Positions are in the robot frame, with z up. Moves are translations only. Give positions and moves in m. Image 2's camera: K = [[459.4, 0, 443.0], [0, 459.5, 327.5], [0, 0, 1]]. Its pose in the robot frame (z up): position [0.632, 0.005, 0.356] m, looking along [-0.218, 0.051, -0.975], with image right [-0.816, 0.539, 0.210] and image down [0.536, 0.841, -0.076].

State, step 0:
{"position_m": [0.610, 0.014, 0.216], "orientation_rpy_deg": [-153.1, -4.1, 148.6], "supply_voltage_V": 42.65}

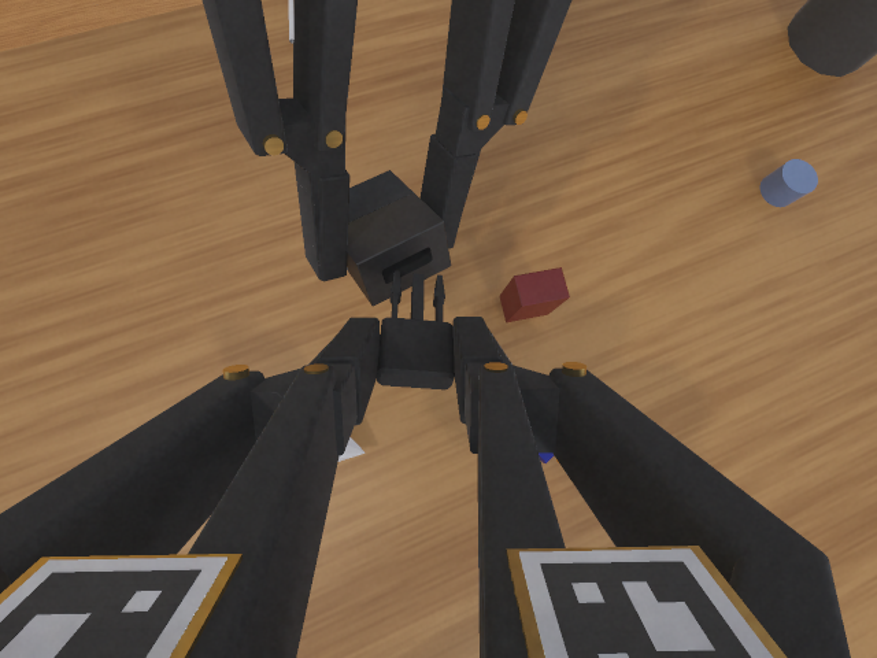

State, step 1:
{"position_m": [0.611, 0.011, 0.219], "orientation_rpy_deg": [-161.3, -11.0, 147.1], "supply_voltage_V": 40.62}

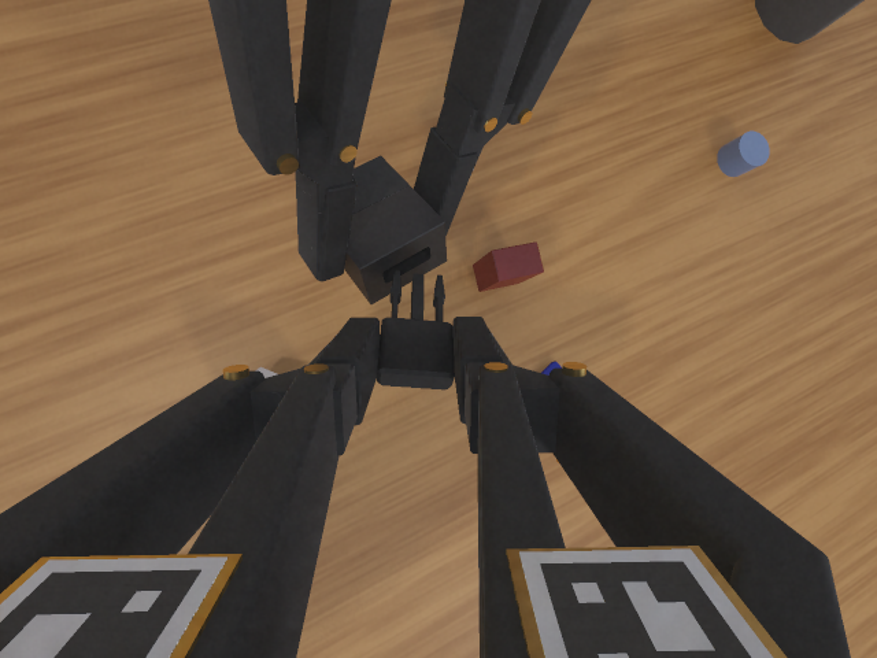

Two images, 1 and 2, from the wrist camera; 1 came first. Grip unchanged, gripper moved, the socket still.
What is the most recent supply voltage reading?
40.62 V
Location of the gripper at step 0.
[0.610, 0.014, 0.216]
